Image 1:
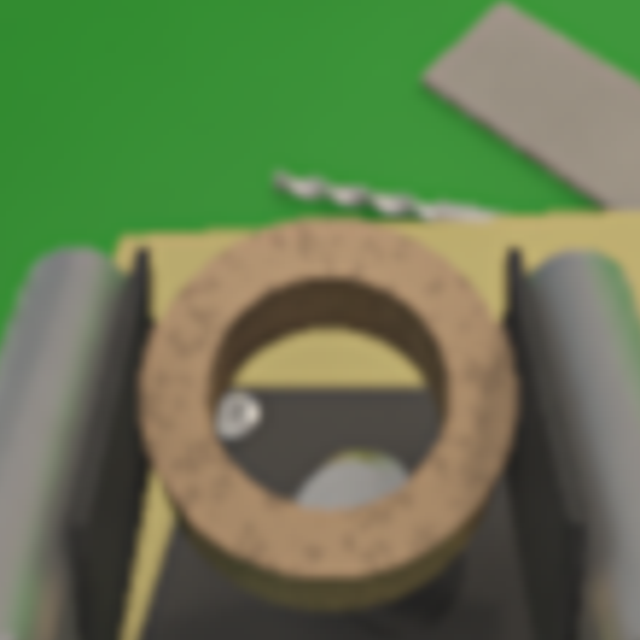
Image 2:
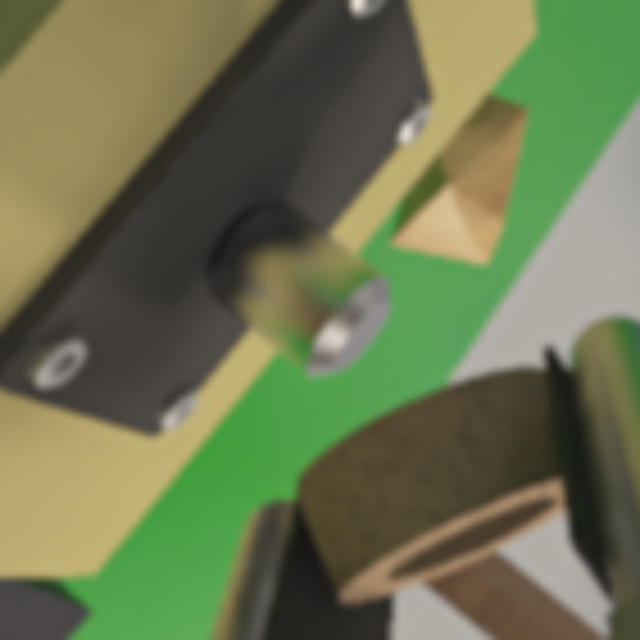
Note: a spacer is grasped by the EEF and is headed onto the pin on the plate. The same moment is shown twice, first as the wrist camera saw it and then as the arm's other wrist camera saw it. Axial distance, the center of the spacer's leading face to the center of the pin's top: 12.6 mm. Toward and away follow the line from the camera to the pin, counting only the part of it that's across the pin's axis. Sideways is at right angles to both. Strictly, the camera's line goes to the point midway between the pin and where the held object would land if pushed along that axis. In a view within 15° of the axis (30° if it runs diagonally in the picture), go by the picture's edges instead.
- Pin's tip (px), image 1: [341, 508]
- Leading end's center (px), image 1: [328, 437]
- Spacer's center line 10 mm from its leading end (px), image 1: [328, 400]
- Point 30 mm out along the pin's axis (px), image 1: [199, 357]
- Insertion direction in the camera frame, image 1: [0.39, 0.56, 0.73]
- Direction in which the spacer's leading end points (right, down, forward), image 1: [-0.02, 0.44, 0.90]
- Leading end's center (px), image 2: [425, 434]
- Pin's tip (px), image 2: [361, 337]
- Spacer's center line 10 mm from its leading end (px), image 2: [462, 513]
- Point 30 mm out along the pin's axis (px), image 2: [569, 499]
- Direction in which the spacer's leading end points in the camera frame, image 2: [-0.42, -0.87, 0.25]
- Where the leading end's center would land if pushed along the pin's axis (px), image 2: [341, 367]
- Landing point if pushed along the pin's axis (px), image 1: [381, 495]
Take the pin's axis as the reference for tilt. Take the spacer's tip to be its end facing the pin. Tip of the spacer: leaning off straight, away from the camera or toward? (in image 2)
Away
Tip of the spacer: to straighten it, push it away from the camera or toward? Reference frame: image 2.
Toward
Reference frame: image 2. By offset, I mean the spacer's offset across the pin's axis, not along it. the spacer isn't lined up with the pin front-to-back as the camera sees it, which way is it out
back, away from the camera
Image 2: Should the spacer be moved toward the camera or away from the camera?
toward the camera
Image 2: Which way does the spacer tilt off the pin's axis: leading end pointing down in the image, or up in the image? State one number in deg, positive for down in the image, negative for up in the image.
-26
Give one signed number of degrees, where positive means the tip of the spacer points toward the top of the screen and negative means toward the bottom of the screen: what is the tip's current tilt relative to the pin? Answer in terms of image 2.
26
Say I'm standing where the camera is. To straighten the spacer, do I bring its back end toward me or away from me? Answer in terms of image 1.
Away
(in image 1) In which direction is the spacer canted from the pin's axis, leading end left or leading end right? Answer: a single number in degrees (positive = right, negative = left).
-12
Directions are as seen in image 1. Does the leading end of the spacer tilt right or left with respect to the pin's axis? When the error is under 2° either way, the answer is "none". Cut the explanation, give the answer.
Left
